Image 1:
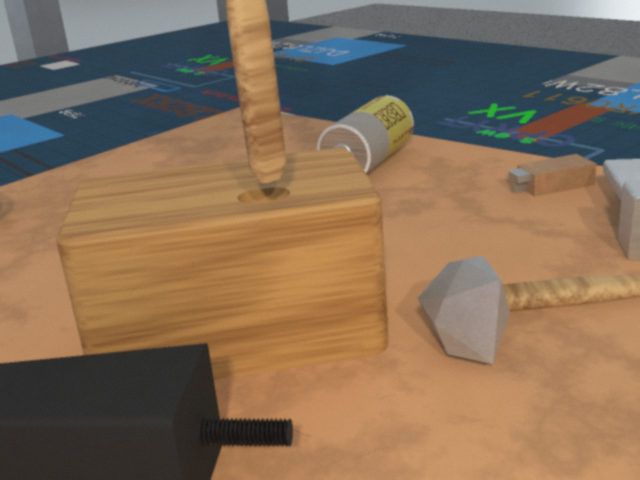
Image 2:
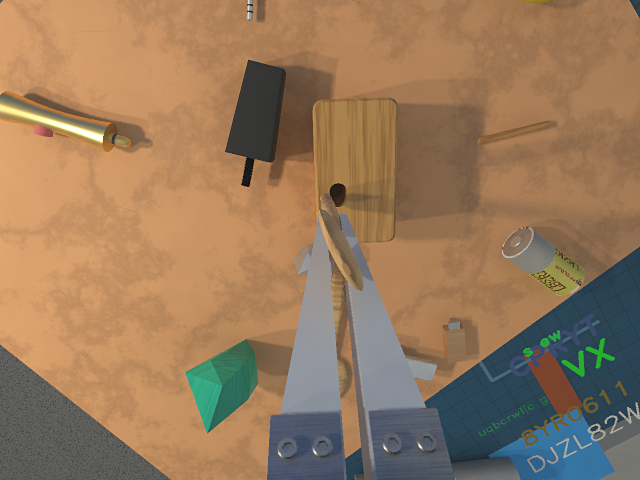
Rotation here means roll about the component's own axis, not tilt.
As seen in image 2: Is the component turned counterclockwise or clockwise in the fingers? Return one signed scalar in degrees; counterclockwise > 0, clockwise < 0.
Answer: 27
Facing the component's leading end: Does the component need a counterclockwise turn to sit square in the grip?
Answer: yes
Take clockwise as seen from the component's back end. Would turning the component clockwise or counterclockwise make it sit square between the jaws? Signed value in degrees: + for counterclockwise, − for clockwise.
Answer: -27
